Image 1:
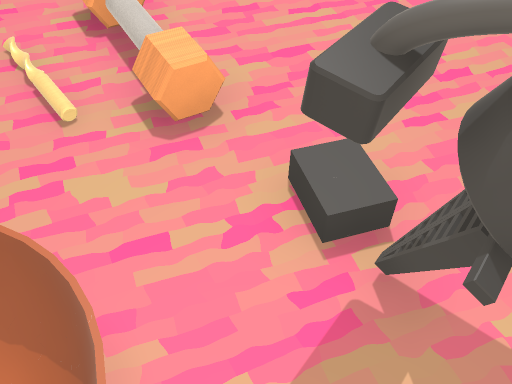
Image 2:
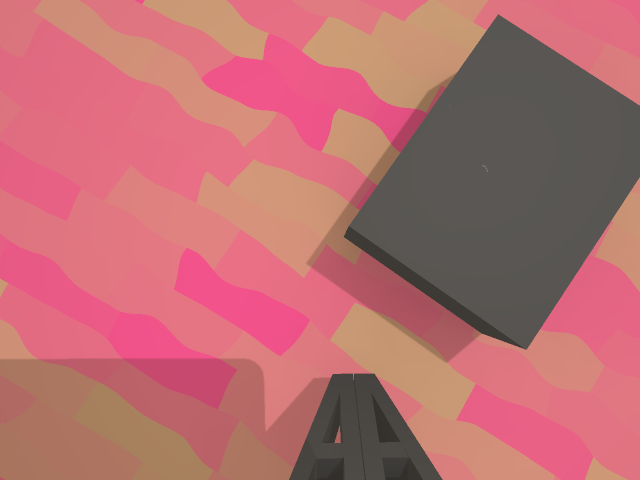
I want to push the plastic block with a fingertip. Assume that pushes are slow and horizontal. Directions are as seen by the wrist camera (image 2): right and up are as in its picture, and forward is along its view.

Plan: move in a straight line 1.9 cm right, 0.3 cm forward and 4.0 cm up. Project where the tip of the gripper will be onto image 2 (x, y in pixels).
(429, 218)

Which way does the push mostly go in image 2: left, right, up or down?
up

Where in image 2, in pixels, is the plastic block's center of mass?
(489, 188)

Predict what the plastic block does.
It slides, and turns clockwise by about 10° (seen from above).
